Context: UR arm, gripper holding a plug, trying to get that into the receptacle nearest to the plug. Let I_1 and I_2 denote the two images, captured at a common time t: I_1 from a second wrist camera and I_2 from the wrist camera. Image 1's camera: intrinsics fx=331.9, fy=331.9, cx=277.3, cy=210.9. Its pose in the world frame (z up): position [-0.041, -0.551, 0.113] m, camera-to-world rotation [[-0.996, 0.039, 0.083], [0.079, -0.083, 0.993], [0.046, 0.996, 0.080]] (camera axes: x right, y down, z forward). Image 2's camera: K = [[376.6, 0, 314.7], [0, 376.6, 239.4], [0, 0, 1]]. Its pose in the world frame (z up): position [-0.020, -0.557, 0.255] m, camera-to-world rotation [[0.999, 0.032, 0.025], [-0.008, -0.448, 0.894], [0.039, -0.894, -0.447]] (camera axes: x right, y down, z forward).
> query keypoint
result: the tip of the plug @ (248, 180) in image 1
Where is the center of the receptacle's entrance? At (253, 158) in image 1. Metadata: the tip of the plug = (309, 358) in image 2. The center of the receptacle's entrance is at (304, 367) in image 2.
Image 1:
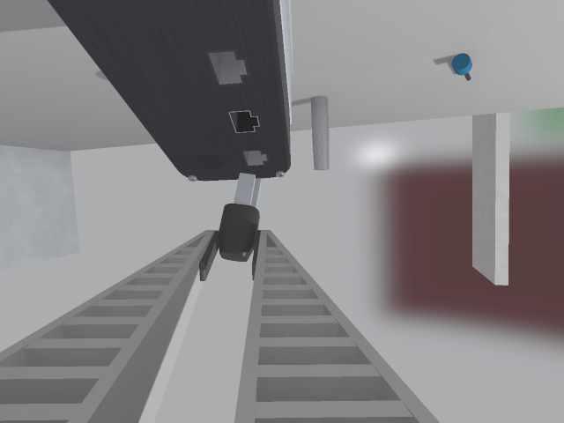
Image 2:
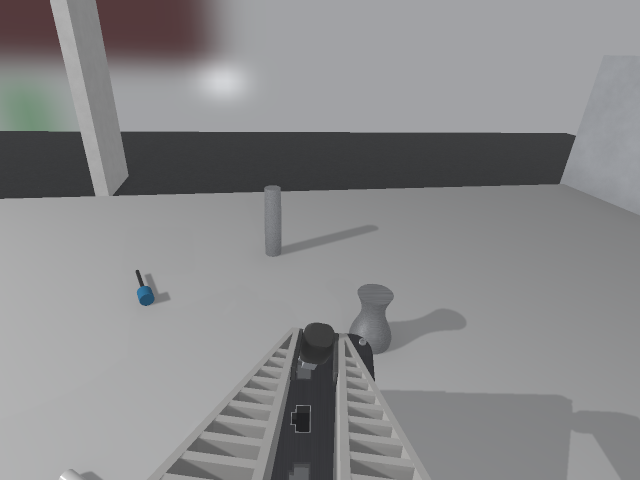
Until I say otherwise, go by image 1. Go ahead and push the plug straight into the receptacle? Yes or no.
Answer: No. Tilt the plug's back end 8° to the right, pivoting on its tip. Turn it 6° anticlockwise, as seen from its back end. Shift the plug 2.0 mm to the right and 2.0 mm toward the viewer. Then slide it straight in.
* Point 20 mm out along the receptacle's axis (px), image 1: (252, 199)
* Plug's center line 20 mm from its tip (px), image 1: (240, 222)
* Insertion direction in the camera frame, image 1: [-0.01, -0.93, 0.37]
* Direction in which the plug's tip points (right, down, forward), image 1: [0.13, -0.91, 0.40]
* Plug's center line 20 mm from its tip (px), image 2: (315, 345)
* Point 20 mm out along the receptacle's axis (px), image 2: (305, 354)
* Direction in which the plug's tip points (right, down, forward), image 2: [-0.17, 0.56, 0.81]
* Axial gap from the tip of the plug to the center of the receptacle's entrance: 9.8 mm
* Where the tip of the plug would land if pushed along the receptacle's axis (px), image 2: (308, 364)
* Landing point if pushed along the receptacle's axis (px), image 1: (249, 160)
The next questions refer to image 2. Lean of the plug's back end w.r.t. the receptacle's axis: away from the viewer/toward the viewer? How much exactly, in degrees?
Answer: 2° toward
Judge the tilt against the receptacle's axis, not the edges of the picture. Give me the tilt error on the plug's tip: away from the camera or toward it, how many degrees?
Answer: Away from the camera, 2°
